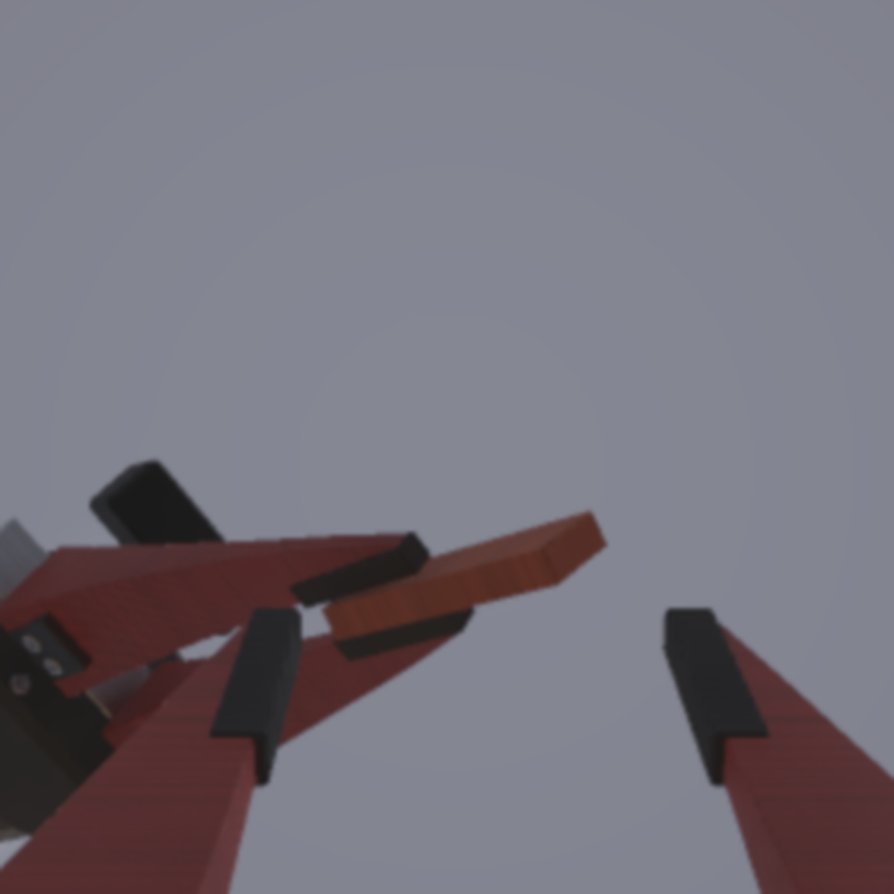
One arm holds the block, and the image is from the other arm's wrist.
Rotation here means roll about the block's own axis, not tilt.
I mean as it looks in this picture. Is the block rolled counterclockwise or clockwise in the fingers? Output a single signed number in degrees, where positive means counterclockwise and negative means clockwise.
-15

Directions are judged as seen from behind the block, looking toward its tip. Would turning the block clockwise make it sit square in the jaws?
Yes

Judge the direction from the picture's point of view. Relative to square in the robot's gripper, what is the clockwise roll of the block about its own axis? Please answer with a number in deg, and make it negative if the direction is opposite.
15
